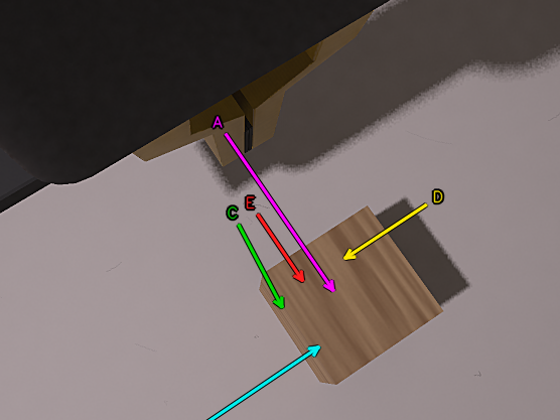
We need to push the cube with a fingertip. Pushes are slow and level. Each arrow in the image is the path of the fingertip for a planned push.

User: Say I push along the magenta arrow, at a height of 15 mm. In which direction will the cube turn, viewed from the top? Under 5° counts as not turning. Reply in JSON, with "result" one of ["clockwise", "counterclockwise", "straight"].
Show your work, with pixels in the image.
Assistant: The push goes from (226, 134) to (332, 290).
In the image, it goes mostly down.
The center of mass is at (342, 299).
The push's line passes through the center of mass.
Pushing down, through the center of mass, slides it with almost no turn.
Answer: {"result": "straight"}
